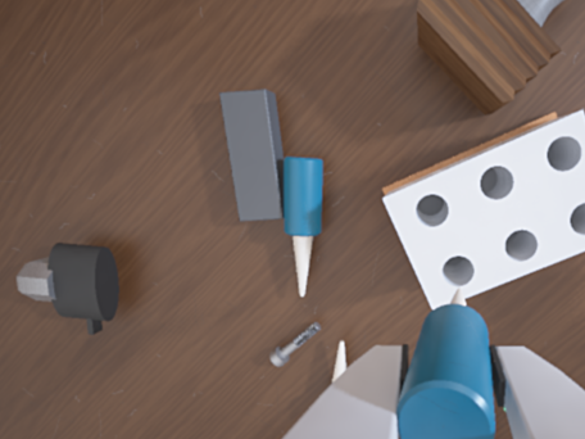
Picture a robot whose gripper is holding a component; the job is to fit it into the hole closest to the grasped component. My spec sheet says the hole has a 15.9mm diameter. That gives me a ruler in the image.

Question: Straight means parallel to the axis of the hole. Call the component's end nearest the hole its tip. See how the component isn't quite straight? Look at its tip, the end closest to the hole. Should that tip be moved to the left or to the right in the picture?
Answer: Left
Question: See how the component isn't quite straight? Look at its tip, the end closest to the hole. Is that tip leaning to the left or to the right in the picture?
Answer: Right
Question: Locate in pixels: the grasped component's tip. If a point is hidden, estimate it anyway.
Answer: (459, 290)
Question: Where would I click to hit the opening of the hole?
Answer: (458, 271)
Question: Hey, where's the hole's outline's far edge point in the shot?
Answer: (462, 286)
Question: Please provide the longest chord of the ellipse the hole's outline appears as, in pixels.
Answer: 33
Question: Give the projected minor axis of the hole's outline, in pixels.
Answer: 31
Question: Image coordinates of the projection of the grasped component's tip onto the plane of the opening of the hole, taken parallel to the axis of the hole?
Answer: (453, 272)
